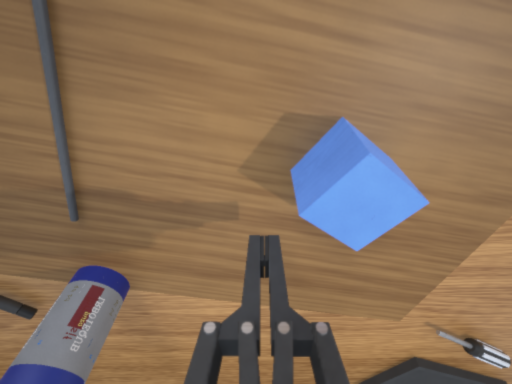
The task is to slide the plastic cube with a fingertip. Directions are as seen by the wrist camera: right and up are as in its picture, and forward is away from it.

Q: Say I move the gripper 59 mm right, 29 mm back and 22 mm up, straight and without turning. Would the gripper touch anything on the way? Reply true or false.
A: true
